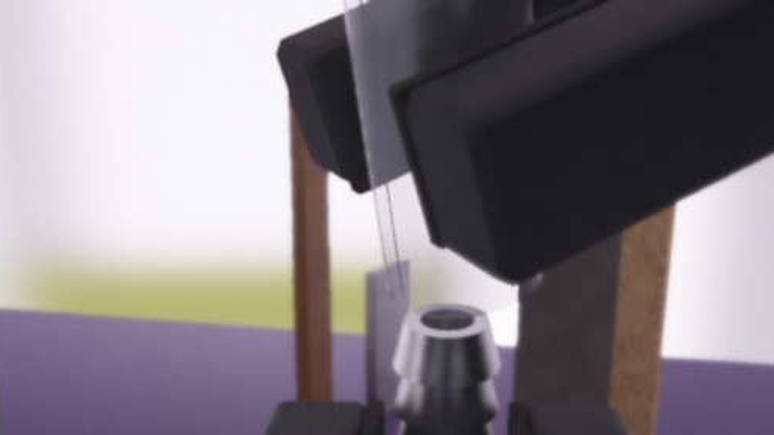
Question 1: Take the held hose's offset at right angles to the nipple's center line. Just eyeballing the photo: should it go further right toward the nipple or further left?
It should go further left.

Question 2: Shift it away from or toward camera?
Away

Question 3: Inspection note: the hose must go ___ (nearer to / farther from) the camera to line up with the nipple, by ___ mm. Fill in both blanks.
Farther from, 9 mm

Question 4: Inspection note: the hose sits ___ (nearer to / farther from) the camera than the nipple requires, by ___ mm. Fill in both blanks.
Nearer to, 9 mm

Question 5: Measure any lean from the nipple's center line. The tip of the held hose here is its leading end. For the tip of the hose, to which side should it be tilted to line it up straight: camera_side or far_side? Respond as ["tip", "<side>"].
["tip", "camera_side"]

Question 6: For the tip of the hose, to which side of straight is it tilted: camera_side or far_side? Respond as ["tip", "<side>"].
["tip", "far_side"]

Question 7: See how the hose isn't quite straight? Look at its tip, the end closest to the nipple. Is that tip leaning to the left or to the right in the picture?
Right
